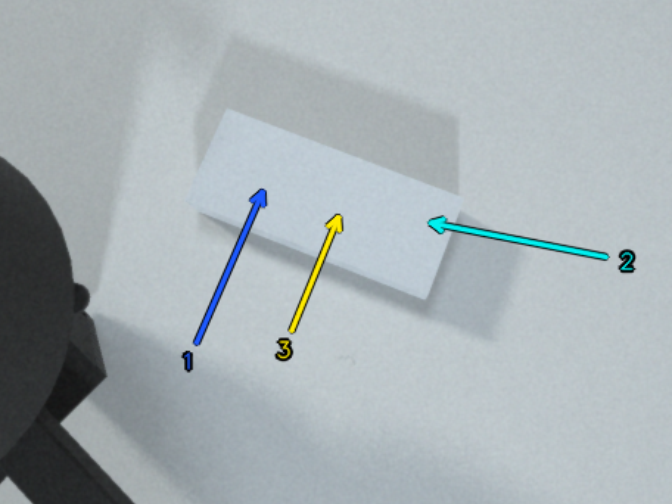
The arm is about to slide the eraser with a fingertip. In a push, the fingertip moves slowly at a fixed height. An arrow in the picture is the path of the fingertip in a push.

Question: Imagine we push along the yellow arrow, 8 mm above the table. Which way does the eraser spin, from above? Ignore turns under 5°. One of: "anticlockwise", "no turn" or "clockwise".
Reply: anticlockwise
